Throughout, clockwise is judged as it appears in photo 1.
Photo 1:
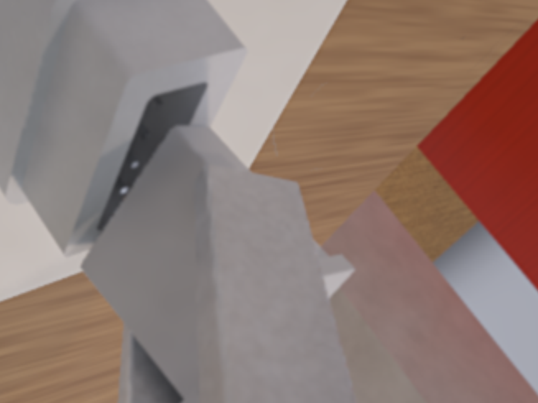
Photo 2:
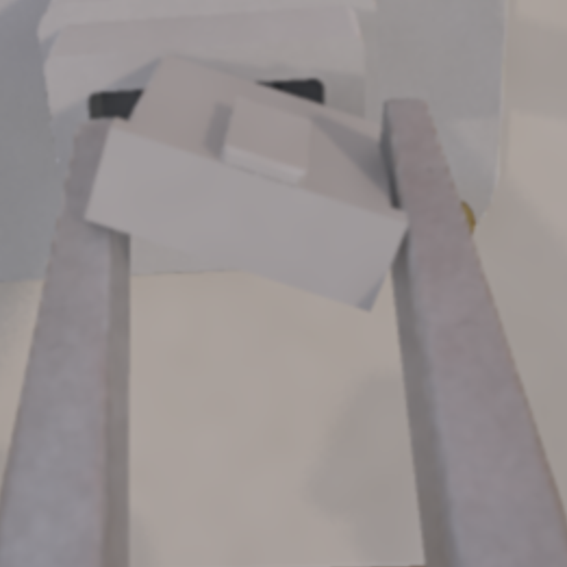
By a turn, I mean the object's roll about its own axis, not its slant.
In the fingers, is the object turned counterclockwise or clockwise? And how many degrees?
clockwise, 21°

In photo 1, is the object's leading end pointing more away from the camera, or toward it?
away
